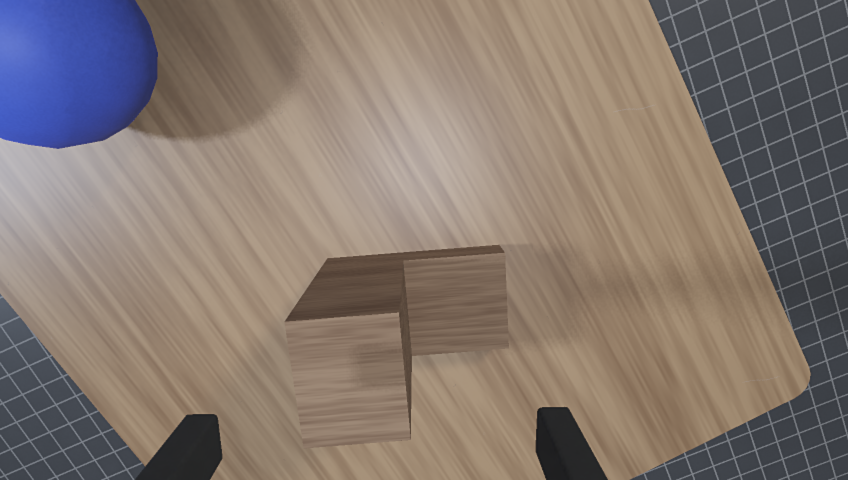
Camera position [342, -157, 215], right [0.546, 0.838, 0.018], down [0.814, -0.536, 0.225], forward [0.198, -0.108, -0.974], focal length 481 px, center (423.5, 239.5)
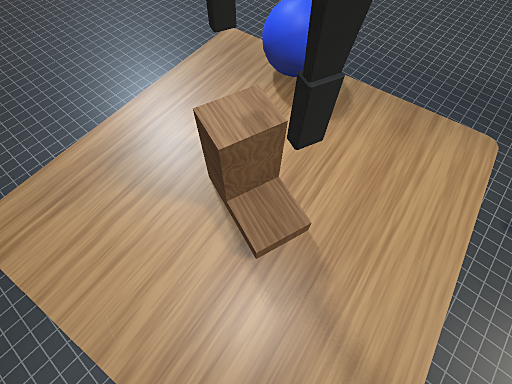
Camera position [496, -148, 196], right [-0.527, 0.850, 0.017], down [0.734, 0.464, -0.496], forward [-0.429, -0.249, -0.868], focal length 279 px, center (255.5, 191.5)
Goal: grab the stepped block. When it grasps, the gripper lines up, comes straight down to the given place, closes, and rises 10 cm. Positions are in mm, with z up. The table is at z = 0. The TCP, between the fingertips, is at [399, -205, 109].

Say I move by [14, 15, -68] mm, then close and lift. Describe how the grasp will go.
A finger hits the stepped block on the way in.

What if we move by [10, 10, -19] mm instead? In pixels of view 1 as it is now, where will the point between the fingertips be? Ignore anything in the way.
[431, 402]

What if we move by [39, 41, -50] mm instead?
[545, 370]

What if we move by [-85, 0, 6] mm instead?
[138, 141]

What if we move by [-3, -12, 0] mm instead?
[331, 449]

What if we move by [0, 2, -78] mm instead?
[398, 311]
